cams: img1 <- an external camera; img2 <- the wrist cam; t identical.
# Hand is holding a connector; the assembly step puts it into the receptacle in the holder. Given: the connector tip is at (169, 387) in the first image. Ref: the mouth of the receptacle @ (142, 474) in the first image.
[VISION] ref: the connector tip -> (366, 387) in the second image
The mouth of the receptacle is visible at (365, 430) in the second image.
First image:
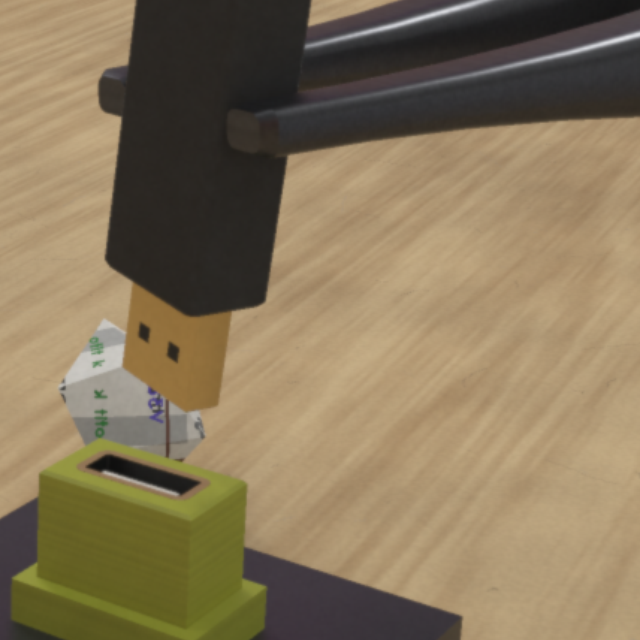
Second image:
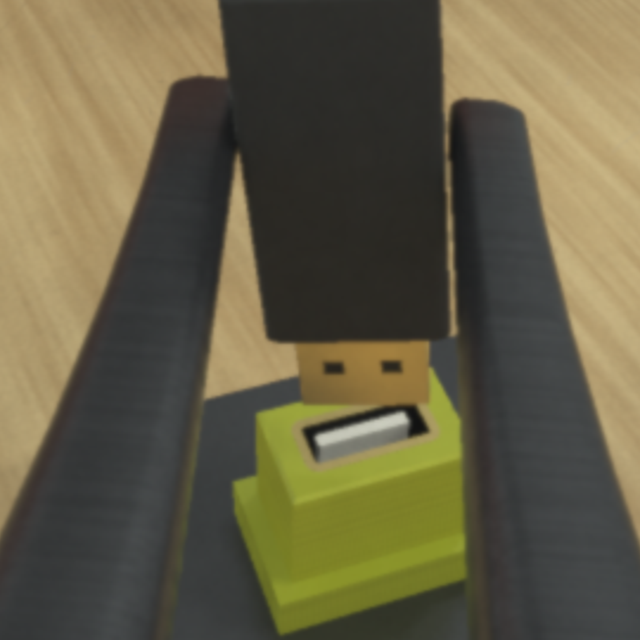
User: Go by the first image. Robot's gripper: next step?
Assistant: Tilt the connector's rear end 5 degrees to the left and 3 degrees further from the camera, pivoting on its lower end. Roll it 22 degrees anticlockwise, as seen from its rear end. Shift the connector 2.4 mm to the left and 1.6 mm nearer to the camera. Then guide it straight in.
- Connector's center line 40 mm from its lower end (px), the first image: (218, 28)
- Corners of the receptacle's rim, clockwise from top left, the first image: (83, 467), (107, 453), (203, 482), (179, 497)
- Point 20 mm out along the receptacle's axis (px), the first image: (149, 301)
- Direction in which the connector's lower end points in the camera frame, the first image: [-0.09, 0.93, 0.36]
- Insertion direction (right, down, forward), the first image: [-0.01, 0.95, 0.30]
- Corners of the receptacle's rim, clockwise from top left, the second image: (299, 428), (413, 397), (431, 433), (315, 464)
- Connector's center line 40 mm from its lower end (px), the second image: (338, 58)
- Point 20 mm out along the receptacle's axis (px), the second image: (373, 288)
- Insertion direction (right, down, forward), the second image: [-0.01, 0.80, 0.60]
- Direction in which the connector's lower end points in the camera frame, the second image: [0.08, 0.78, 0.63]
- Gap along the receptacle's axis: 9.7 mm
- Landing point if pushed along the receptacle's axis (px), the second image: (363, 453)
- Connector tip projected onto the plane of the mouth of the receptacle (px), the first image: (165, 470)
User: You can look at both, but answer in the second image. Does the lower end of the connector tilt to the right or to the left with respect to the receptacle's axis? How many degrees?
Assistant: Right, 5 degrees
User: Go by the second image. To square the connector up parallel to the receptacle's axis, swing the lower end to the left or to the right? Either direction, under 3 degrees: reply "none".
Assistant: Left
